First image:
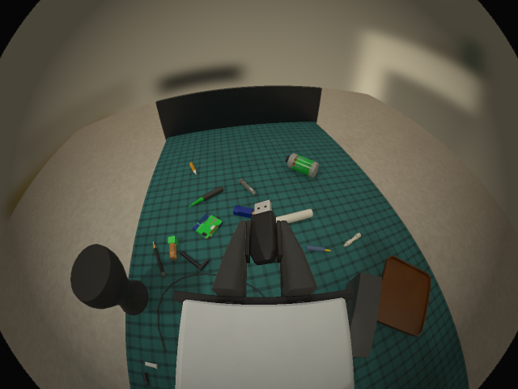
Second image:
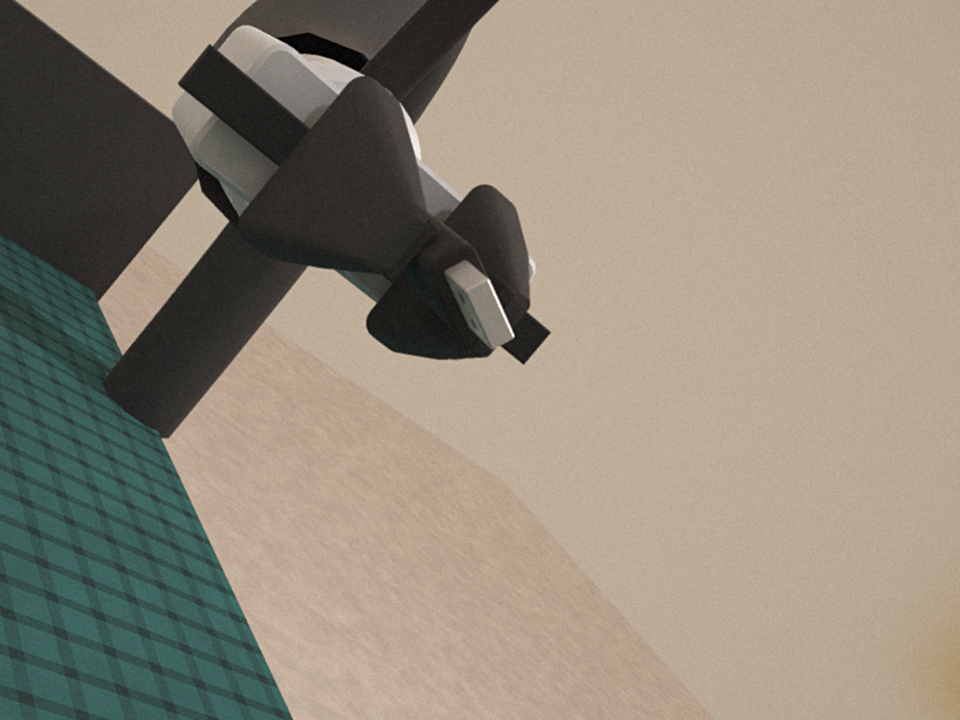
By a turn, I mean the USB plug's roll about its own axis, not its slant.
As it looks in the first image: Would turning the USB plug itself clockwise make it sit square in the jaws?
yes
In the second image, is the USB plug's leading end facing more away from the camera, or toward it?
toward
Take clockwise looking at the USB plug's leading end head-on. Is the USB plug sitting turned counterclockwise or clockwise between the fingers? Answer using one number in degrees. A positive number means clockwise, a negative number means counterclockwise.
23.5
